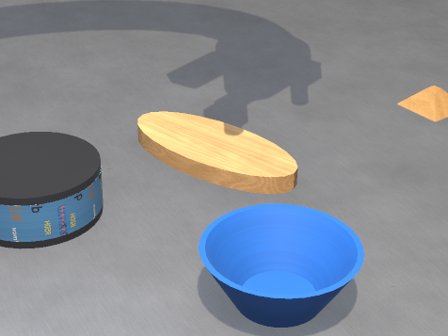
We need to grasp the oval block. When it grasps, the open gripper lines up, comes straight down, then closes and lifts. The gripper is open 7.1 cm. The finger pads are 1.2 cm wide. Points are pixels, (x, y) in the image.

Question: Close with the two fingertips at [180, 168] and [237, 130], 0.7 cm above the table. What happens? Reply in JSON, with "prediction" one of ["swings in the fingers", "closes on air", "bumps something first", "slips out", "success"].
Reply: {"prediction": "success"}
